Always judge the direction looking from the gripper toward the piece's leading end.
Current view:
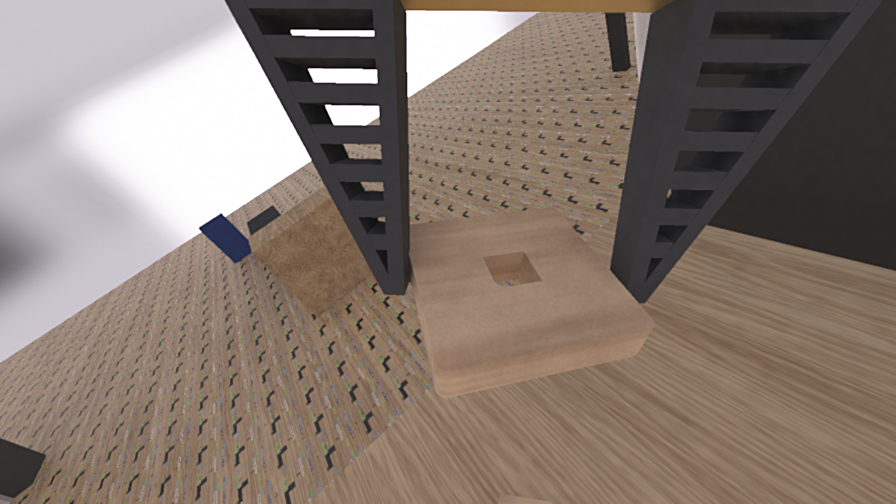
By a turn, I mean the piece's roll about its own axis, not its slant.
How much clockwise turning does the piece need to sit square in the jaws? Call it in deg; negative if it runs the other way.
16

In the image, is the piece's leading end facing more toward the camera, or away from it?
Away
